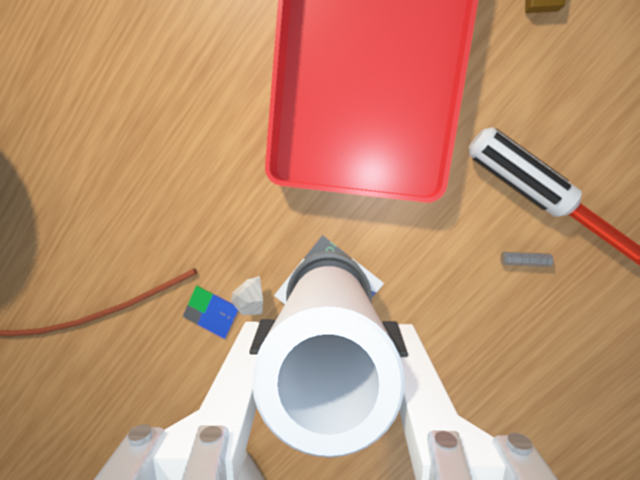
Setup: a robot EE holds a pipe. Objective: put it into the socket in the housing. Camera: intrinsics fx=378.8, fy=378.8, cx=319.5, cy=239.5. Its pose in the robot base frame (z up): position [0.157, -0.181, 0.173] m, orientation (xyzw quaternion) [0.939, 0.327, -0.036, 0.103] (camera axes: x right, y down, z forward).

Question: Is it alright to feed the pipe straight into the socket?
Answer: Yes. It's lined up and straight, so slide it straight in.
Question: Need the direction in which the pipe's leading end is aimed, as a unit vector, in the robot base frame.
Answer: [0.00, -0.18, -0.98]
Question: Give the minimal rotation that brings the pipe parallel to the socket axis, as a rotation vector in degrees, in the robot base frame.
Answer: [0, 0, 0]
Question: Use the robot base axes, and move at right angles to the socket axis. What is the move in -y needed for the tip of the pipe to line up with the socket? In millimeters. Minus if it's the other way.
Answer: 0.3
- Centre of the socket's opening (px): (328, 296)
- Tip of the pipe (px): (328, 303)
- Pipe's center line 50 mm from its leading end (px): (328, 330)
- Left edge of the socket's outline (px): (292, 296)
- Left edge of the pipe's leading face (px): (291, 302)
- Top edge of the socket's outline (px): (328, 261)
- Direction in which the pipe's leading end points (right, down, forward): [0.02, -0.03, 1.00]
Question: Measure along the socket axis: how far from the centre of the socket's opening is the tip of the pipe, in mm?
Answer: Hard to tell when looking along the axis: probably 2 to 24 mm. A look from the side would help.
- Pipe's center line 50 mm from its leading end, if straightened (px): (328, 330)
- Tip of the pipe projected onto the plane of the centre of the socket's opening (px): (328, 295)
